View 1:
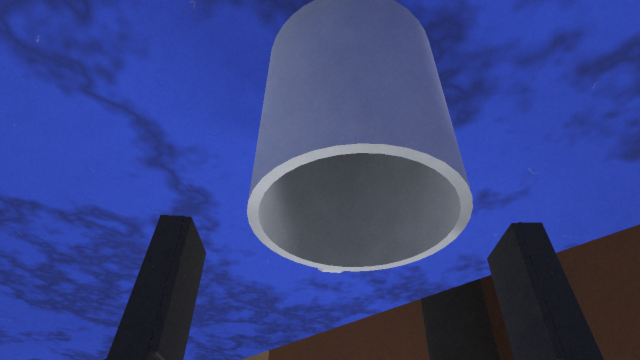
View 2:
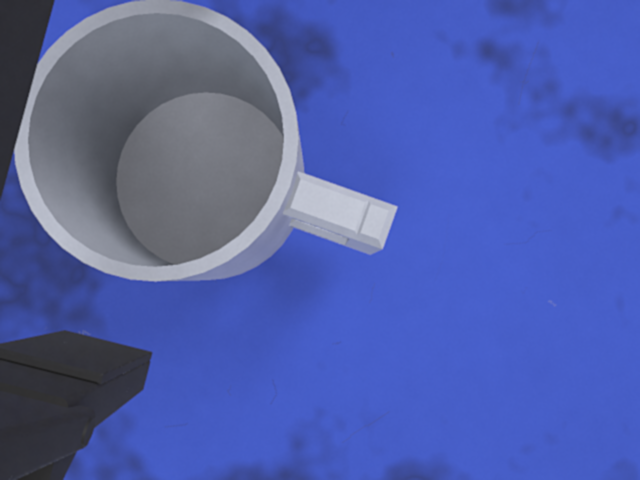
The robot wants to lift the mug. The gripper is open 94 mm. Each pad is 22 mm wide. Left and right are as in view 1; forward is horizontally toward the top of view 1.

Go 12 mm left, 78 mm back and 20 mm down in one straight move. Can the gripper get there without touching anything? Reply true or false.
true
